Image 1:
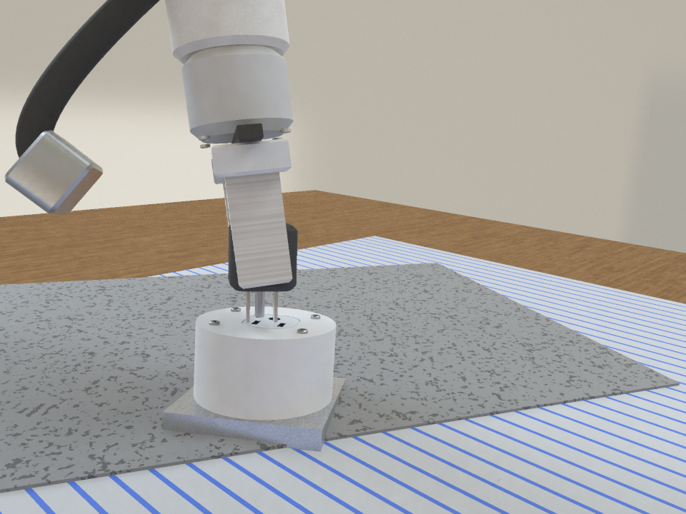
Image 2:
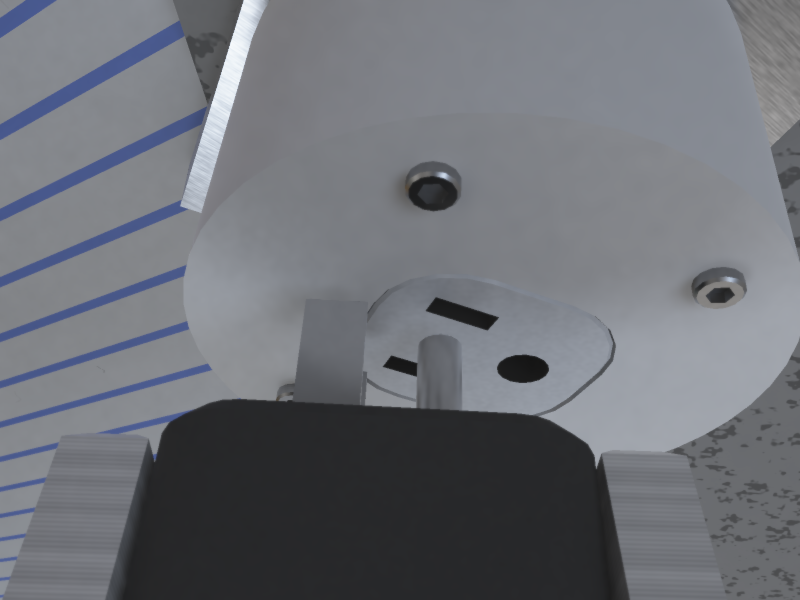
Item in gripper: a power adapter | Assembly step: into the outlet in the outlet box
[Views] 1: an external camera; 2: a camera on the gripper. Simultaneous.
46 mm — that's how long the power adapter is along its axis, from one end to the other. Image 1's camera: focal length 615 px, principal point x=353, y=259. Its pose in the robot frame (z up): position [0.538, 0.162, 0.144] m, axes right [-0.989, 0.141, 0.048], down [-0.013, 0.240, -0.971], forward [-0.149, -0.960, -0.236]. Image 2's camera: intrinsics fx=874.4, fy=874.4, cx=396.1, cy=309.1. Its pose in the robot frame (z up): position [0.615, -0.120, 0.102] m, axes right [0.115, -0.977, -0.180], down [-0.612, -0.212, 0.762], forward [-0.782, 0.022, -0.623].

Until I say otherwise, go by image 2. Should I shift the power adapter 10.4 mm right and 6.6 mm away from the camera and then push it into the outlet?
Not yet. Swing the power adapter's tail end 2.2° left, pivoting on its tip. Roll it 20.6° clockwise, as seen from its tail end. Then make that move, and push it straight in.

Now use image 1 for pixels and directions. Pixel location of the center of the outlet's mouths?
x=271, y=321

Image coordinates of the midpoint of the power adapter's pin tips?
x=260, y=319

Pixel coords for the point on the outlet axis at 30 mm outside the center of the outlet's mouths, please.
x=274, y=261

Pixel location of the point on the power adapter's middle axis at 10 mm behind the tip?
x=260, y=298

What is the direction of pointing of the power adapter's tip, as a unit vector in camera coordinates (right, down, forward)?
[-0.03, 0.99, 0.10]

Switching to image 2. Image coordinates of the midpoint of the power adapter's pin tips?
x=385, y=341

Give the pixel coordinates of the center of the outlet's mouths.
x=478, y=355

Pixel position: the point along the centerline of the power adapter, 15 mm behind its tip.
x=378, y=465

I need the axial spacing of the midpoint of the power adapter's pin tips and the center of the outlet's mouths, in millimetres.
3.4

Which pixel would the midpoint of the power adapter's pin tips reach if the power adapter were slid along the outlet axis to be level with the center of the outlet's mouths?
x=388, y=315

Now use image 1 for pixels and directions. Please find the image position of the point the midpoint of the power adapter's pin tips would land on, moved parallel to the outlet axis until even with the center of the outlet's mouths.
x=260, y=326
